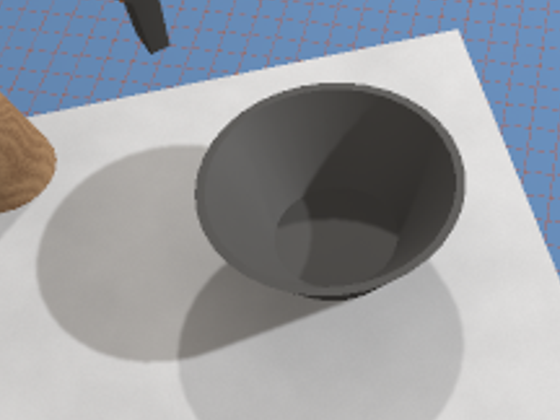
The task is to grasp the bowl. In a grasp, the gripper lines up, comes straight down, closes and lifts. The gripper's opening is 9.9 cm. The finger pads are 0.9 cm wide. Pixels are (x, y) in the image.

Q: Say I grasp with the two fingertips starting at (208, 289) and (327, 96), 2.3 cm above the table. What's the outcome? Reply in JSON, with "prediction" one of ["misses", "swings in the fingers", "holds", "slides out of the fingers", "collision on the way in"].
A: {"prediction": "holds"}
